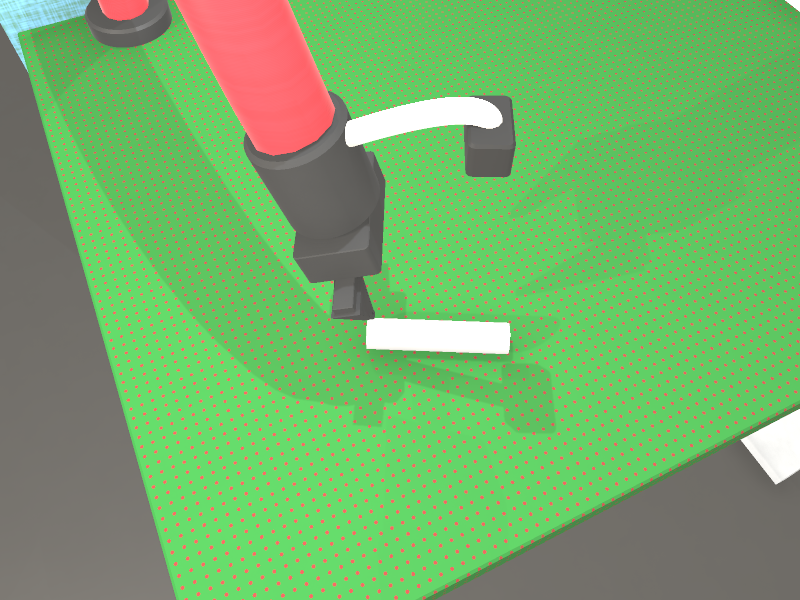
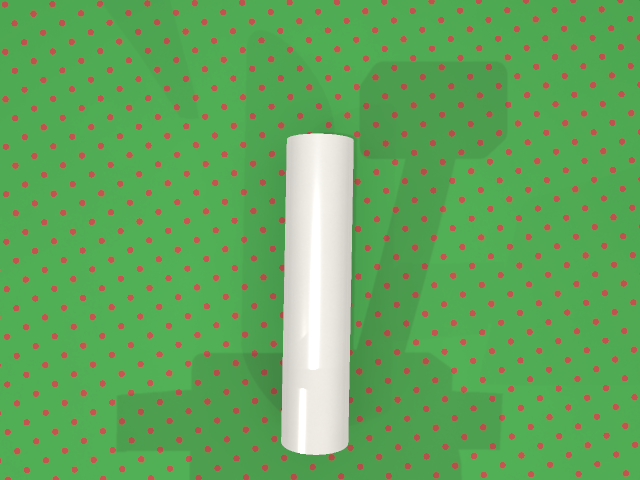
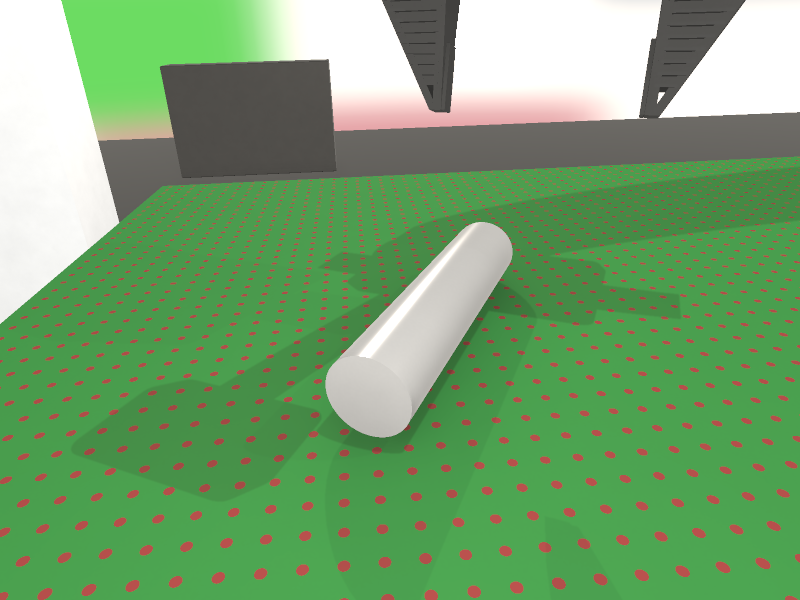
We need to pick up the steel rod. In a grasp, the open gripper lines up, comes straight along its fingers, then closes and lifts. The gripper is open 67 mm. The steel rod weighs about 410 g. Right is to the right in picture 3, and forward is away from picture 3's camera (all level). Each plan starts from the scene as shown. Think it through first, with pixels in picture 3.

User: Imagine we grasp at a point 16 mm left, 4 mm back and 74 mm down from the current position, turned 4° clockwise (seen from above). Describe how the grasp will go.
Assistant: Open fingertips: [409, 290] and [567, 319]
Their height above the table: -6 mm
Way in: a finger hits the table at [411, 274].
Answer: A finger hits the table on the way in.

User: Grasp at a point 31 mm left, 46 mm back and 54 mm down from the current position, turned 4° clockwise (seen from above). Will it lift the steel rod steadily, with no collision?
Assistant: Open fingertips: [368, 292] and [564, 329]
Their height above the table: 14 mm
Way in: clear.
The fingers overlap it by 12 mm from their tips.
Width at the pads: 23 mm
Once gripped, the pads press on it about 5° from head-on.
Weight: about 410 g
Center of mass: [439, 306]
The pads can hold that.
Answer: Yes

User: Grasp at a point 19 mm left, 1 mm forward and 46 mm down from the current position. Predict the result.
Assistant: Open fingertips: [400, 227] and [566, 244]
Their height above the table: 22 mm
Way in: clear.
The fingers overlap it by 3 mm from their tips.
They meet a corner or a slope.
That's too steep for friction to hold.
Answer: It slips out of the fingers as they lift.

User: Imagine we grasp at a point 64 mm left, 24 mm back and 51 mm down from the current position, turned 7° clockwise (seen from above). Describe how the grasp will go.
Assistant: Open fingertips: [287, 260] and [446, 293]
Their height above the table: 17 mm
Way in: a finger hits the steel rod at [453, 269].
Answer: A finger hits the steel rod on the way in.
